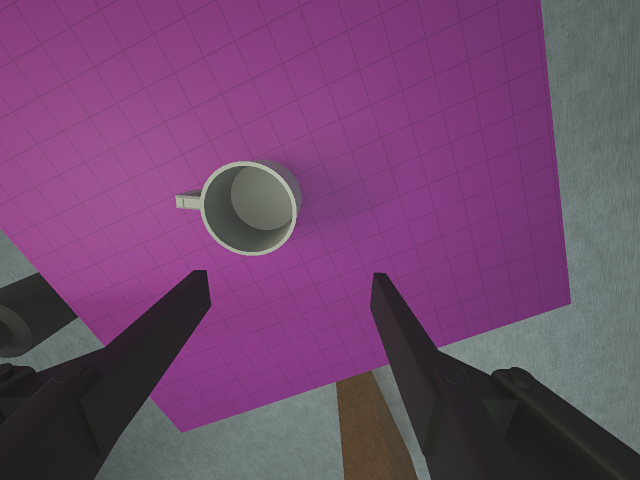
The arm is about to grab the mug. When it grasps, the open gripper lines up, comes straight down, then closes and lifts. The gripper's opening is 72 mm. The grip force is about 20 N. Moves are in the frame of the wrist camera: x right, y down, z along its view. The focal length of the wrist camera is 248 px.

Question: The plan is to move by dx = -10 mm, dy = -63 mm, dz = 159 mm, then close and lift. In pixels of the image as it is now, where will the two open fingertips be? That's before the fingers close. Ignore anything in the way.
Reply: (265, 201) and (332, 203)

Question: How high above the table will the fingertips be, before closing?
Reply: 21 mm

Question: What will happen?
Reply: It's held firmly, and lifts cleanly.

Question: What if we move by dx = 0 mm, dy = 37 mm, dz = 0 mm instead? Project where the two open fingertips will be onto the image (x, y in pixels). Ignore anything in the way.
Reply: (209, 373) and (371, 374)

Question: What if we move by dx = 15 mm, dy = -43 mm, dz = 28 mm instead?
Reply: (258, 201) and (387, 203)

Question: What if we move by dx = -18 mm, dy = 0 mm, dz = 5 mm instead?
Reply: (175, 286) and (330, 288)

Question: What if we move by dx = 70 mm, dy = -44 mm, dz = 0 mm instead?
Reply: (367, 188) and (527, 192)
